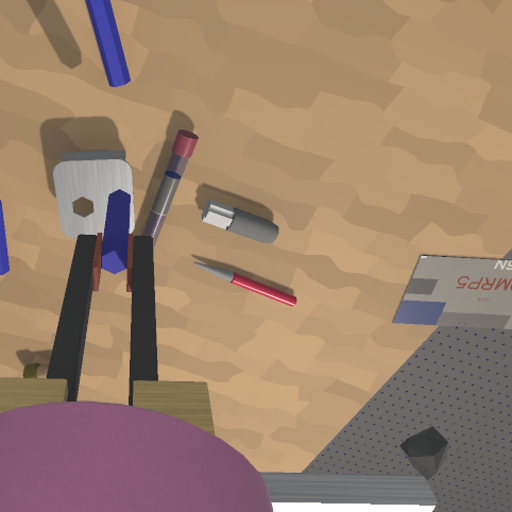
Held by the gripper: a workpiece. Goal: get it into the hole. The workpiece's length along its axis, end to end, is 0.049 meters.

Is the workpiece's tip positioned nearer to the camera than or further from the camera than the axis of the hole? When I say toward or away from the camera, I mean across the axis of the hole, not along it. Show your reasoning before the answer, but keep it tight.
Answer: Leading end at x=119, y=199, hole at x=83, y=207
Gap along the axis ≈ 35.3 mm
Pushed straight in, it lands at x=122, y=168
Its miss has a component of 44.7 px nearer to the camera
Scale that way ≈ 1.7 px/mm
Offset = 44.7 / 1.7 = 26.3 mm
Answer: Nearer
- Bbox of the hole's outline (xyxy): [72, 197, 93, 217]
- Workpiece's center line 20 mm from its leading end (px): x=117, y=222
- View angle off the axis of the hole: 29 deg
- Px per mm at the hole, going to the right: 1.9
